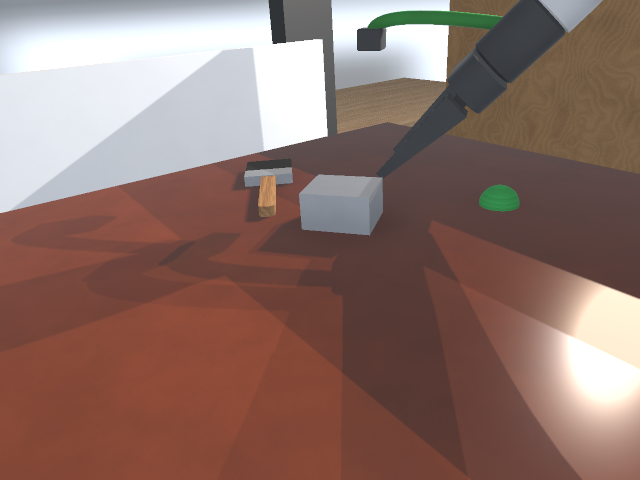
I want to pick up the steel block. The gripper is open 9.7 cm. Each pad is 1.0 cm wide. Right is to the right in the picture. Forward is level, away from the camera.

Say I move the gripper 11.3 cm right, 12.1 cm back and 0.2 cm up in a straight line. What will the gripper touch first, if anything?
Nothing
